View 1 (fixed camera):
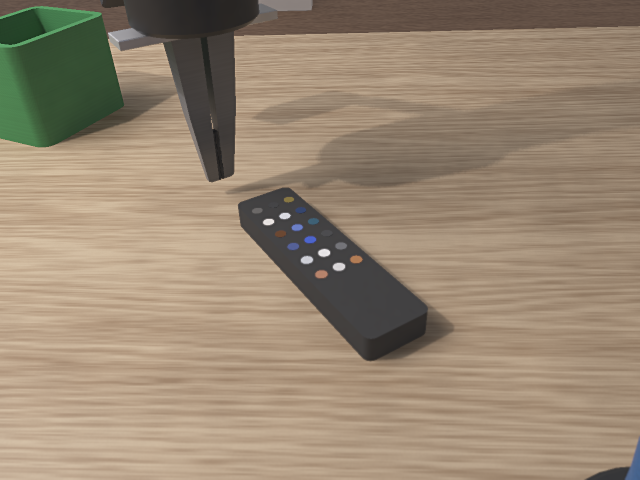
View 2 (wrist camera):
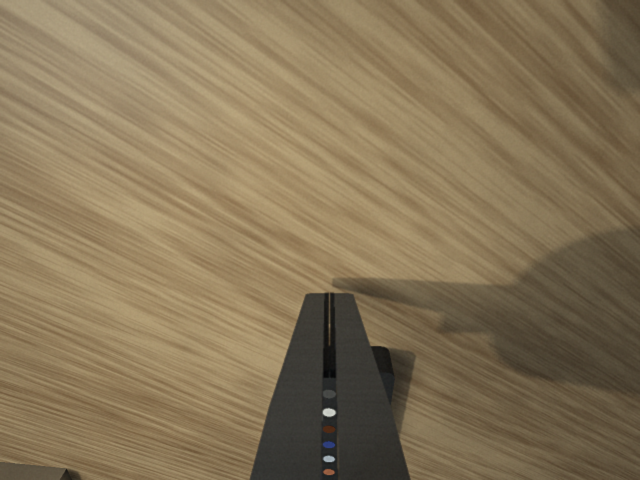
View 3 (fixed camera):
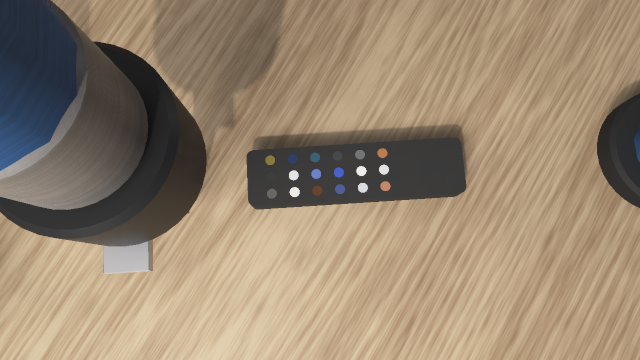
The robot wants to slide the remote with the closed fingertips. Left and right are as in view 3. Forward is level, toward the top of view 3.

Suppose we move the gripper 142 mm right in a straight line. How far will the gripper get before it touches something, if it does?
About 42 mm
